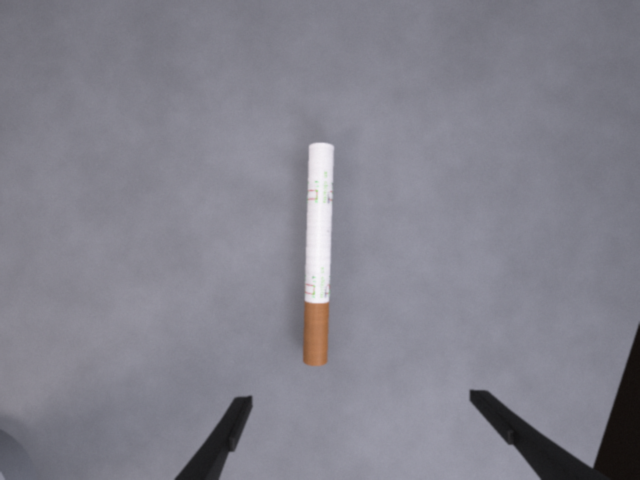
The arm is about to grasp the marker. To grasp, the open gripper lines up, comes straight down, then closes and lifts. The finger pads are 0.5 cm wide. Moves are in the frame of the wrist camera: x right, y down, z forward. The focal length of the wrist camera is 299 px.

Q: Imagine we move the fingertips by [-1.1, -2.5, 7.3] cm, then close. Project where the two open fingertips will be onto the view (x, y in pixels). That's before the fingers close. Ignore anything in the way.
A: [260, 305] and [397, 301]

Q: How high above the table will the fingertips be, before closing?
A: 0.3 cm

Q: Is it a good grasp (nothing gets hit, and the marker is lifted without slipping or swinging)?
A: Yes
